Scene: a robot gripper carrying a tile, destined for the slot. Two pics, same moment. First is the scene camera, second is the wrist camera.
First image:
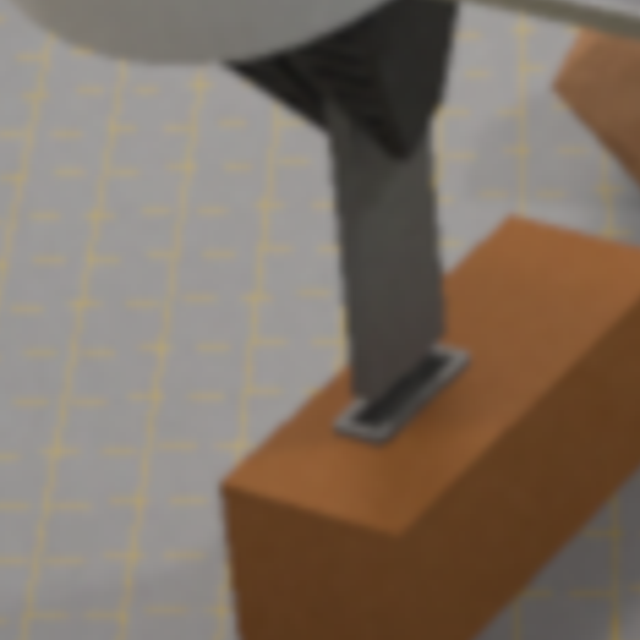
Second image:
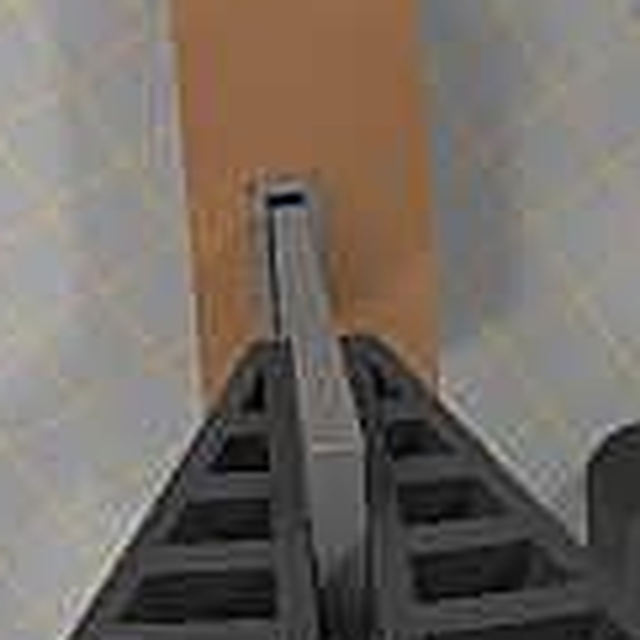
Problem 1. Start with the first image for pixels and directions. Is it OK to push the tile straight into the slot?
Yes. It's lined up and straight, so guide it straight in.
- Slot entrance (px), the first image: (401, 388)
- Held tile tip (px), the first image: (400, 366)
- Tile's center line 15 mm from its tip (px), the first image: (391, 263)
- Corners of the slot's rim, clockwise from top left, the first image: (350, 420), (425, 350), (452, 357), (377, 428)
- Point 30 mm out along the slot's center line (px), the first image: (383, 180)
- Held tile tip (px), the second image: (293, 283)
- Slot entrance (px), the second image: (291, 274)
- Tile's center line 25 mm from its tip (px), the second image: (308, 372)
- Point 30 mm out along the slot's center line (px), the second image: (307, 380)
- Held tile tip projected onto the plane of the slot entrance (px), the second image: (291, 273)
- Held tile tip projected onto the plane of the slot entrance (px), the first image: (402, 388)
